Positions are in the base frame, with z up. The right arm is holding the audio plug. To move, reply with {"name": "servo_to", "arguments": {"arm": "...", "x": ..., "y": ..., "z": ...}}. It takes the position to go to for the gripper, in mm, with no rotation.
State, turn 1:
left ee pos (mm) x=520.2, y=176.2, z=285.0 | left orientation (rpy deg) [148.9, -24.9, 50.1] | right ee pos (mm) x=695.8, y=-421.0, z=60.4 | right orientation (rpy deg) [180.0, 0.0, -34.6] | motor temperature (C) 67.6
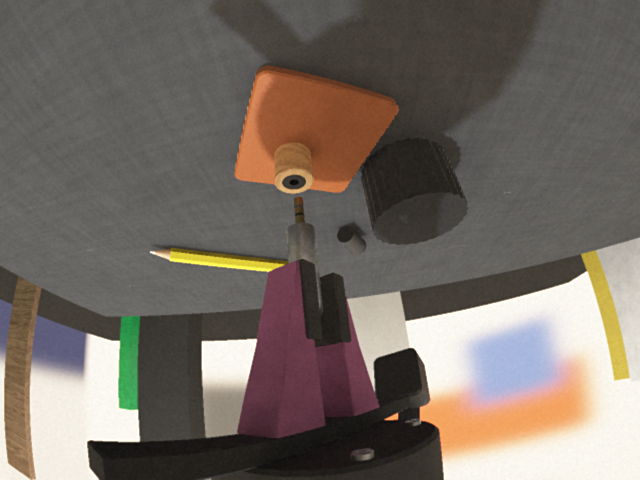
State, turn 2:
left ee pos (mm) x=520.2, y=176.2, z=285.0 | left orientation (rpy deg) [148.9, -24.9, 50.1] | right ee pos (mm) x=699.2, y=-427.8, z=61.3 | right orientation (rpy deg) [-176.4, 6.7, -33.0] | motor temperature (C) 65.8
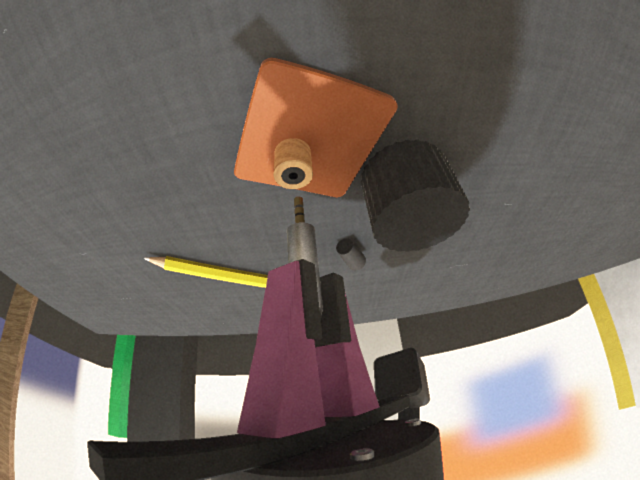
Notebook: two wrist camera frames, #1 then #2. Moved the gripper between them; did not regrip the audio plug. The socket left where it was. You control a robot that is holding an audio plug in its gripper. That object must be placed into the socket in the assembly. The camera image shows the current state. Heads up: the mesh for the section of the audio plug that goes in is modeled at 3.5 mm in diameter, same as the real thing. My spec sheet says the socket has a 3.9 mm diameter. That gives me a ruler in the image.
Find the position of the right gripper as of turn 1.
x=695.8, y=-421.0, z=60.4

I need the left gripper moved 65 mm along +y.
{"name": "servo_to", "arguments": {"arm": "left", "x": 520.2, "y": 241.2, "z": 285.0}}
